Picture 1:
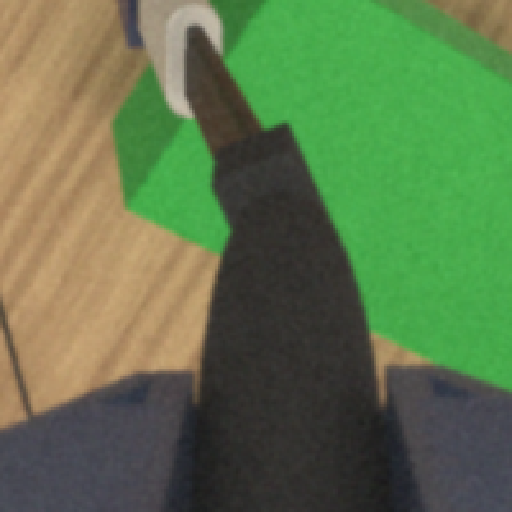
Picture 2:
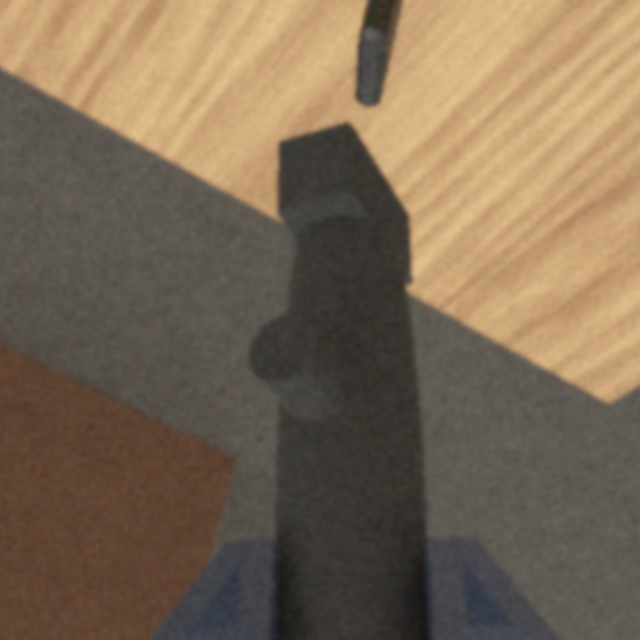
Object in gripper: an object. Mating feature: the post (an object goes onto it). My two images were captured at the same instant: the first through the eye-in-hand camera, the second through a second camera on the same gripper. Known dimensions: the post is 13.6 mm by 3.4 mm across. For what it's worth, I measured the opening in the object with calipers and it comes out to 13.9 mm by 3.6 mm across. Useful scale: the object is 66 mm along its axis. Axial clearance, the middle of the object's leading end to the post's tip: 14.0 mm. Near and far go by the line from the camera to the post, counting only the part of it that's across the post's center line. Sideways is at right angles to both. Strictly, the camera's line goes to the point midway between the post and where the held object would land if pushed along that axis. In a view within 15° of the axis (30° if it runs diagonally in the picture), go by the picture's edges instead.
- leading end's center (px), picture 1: (284, 211)
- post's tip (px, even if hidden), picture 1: (260, 191)
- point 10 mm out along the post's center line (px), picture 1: (276, 222)
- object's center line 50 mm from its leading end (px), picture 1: (291, 477)
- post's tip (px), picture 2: (368, 74)
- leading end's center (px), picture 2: (346, 179)
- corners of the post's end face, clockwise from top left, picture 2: (363, 38), (378, 40), (373, 108), (360, 106)
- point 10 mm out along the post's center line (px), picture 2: (354, 137)
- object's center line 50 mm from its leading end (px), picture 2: (352, 603)
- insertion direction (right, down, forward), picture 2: [0.19, -0.81, 0.56]
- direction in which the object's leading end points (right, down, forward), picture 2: [0.00, -0.82, 0.57]
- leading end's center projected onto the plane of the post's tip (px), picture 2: (367, 90)
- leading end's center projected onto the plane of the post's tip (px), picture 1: (261, 168)
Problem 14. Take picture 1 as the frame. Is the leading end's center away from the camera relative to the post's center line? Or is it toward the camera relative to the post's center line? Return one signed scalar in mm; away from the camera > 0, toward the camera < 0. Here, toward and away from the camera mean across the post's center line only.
-2.5
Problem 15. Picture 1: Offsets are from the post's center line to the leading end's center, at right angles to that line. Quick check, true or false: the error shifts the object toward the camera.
True
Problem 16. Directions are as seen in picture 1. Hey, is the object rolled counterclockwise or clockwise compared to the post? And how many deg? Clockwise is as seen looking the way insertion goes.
counterclockwise, 24°
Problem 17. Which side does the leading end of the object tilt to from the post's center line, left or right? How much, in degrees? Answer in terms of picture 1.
right, 10°
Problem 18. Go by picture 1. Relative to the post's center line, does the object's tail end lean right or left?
left
